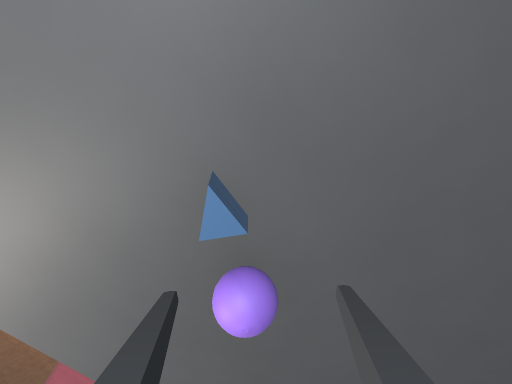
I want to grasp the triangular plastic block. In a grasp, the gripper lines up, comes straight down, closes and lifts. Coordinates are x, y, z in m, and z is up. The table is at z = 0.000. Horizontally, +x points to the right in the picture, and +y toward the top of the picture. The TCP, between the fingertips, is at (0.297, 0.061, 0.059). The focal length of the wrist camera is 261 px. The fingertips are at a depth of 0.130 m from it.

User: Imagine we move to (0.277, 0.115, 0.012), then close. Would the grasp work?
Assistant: No

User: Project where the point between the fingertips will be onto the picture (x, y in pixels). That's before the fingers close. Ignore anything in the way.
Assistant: (218, 155)

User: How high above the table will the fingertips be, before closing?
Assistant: 0.012 m

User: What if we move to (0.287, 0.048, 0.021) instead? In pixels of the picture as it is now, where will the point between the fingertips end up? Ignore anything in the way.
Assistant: (240, 257)

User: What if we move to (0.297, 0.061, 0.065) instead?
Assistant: (257, 301)
